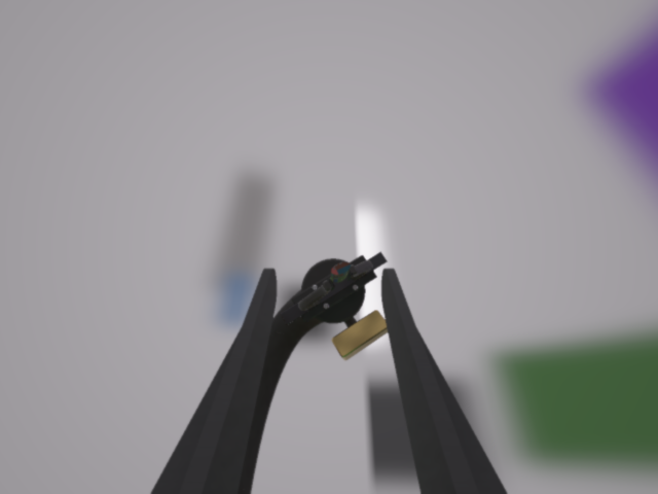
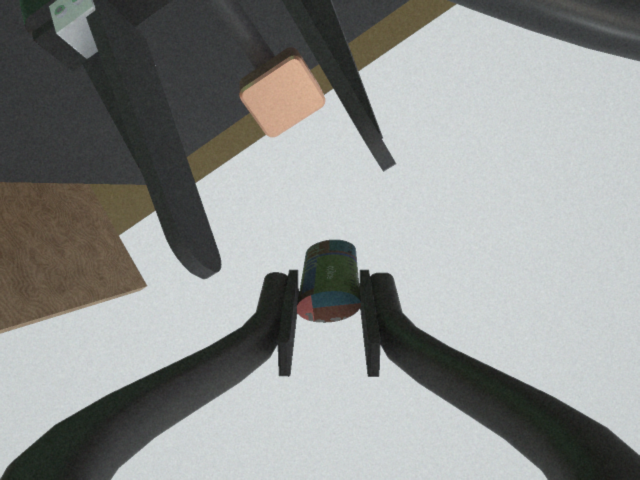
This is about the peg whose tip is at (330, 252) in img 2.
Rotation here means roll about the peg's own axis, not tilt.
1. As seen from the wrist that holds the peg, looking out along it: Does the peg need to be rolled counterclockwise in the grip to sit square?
No
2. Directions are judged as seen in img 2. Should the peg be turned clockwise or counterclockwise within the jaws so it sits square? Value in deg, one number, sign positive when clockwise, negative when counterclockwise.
7
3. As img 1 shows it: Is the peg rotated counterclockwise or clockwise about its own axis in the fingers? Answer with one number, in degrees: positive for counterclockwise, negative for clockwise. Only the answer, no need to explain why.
-7
